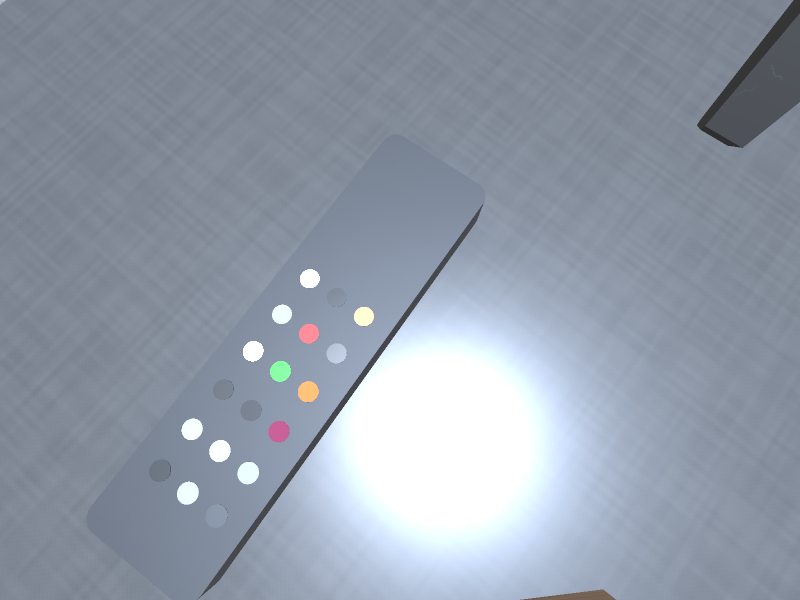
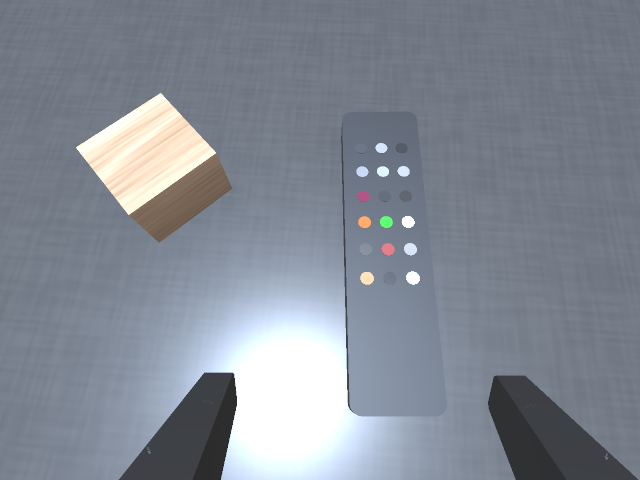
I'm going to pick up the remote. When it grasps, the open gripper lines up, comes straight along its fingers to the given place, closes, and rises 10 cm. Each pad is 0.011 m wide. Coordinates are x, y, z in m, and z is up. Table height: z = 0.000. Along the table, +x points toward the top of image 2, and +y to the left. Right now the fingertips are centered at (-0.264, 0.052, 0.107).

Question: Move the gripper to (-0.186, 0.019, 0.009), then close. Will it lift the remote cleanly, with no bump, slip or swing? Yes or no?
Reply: Yes

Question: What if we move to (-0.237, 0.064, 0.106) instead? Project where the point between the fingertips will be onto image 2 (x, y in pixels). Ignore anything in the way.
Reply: (318, 289)

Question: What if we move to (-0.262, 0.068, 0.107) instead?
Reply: (303, 378)

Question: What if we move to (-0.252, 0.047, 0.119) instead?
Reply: (385, 336)

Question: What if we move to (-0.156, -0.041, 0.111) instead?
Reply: (614, 62)

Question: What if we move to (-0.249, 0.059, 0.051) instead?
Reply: (333, 350)

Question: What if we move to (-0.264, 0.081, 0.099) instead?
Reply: (261, 388)

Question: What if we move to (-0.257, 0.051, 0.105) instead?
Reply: (363, 361)
